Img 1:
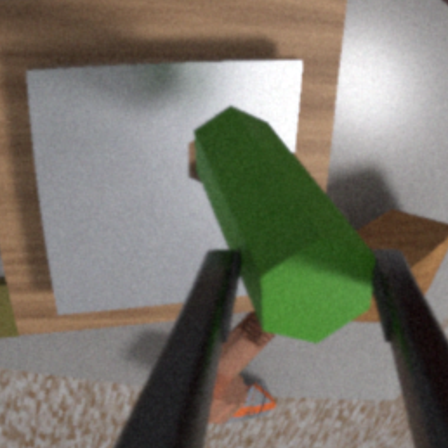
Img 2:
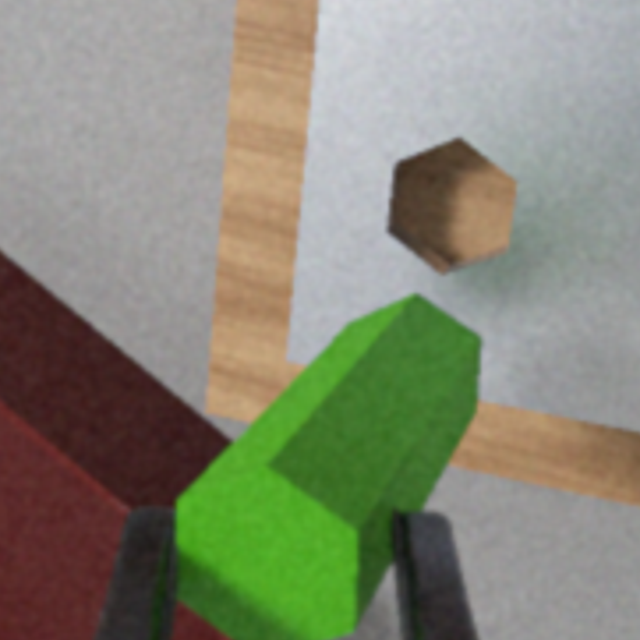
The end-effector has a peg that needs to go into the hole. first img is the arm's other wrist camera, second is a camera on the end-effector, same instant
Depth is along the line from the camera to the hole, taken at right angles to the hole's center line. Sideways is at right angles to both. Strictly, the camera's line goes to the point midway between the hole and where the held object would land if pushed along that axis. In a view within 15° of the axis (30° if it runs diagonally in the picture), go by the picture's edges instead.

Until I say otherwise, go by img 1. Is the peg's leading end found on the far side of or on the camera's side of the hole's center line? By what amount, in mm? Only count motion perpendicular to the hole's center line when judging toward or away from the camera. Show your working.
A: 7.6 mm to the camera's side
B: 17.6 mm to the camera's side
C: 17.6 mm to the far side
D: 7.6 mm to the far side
Img 1: leading end at (232, 145), hole at (219, 158)
Img 2: leading end at (413, 366), hole at (450, 207)
Let g be the gap along the axis, d the offset away from img 1's camera, and s the offset to the right in img 1
s ≈ 5.4 mm
In img 1 it looks -1.5 mm out along the axis: 0.44 g + 0.9 d - 0.03 s = -1.5
In img 2 it looks 21.9 mm out along the axis: 0.3 g - 0.42 d + 0.86 s = 21.9
Solving: g = 32.9 mm, d = -17.6 mm
Answer: B
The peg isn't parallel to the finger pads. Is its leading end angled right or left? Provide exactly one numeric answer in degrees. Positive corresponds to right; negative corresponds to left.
-18
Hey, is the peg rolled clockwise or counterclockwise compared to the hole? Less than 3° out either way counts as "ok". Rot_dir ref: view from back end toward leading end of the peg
Counterclockwise
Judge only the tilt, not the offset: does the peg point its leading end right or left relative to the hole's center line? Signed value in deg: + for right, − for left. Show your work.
Leading end at (232, 145)
50 mm back along its center line: (284, 234)
If it were straight, that would be at (284, 234)
The difference has a component of 0.0 px left
At about 4.75 px/mm, that's 0.0 / 4.75 = 0.0 mm
Its back end leans asin(0.0 / 50) = 0° that way
Answer: 0
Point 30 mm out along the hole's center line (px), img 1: (239, 197)
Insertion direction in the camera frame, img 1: [-0.31, -0.46, 0.83]
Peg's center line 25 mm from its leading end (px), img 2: (371, 421)
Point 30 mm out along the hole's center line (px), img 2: (410, 248)
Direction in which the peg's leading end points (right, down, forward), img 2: [0.33, -0.30, 0.90]
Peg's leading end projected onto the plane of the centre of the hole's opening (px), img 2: (456, 308)
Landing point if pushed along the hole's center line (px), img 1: (210, 109)
